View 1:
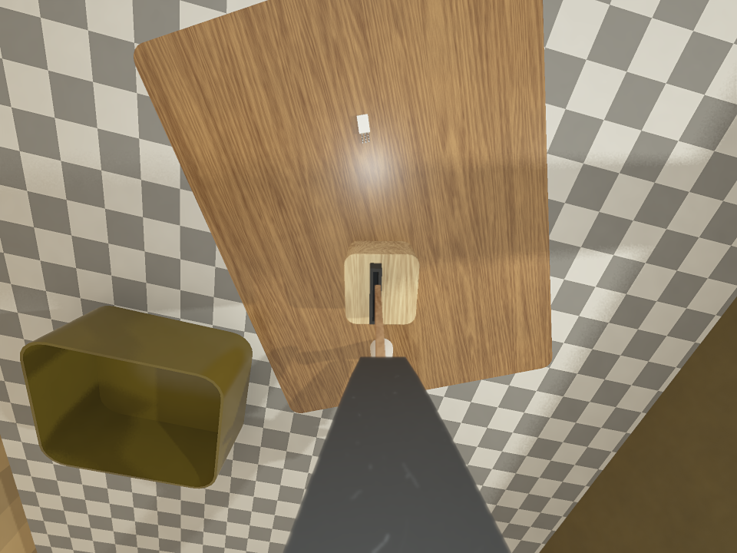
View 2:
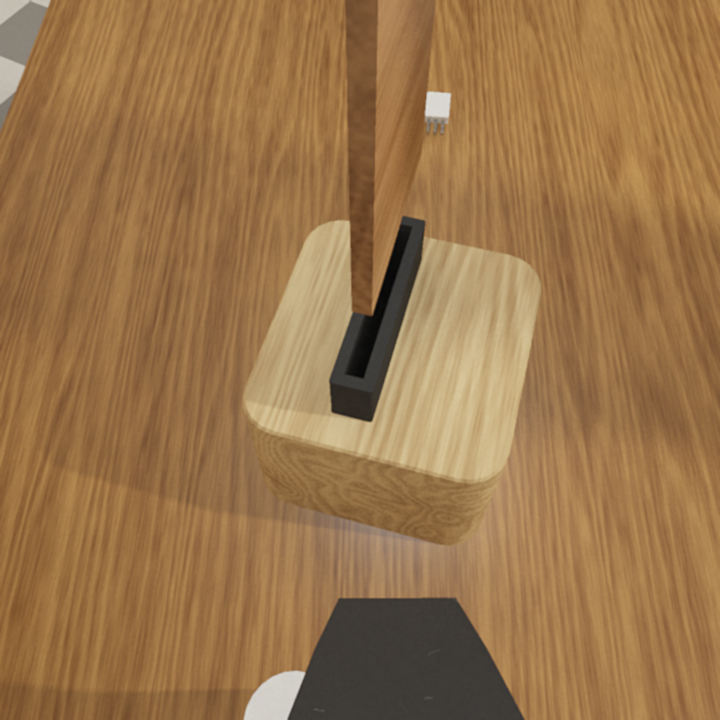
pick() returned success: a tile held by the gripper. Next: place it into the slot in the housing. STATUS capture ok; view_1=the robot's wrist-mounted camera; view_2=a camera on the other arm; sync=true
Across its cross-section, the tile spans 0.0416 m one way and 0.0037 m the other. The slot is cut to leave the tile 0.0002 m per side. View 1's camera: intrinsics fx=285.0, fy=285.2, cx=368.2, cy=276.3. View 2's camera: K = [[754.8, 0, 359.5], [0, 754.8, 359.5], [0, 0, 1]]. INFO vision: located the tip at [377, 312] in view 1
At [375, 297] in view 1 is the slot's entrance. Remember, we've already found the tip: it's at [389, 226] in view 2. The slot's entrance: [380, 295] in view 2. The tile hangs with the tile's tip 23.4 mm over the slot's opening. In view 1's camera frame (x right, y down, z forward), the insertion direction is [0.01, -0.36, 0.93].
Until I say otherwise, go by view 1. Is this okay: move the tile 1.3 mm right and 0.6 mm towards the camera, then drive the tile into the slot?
No. That move goes the wrong way. Move the tile 1.3 mm left and 0.6 mm towards the camera. Then guide it straight in.
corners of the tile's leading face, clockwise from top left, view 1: [374, 285], [380, 284], [380, 338], [375, 338]
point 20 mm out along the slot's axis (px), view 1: [375, 309]
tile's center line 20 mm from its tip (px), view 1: [378, 327]
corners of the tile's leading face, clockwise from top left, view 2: [404, 149], [421, 153], [371, 316], [351, 312]
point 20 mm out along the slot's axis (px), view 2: [382, 235]
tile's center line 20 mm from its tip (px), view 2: [392, 147]
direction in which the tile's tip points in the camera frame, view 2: [0.00, 0.52, 0.86]
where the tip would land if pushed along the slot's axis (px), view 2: [385, 299]
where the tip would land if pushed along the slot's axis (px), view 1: [377, 298]
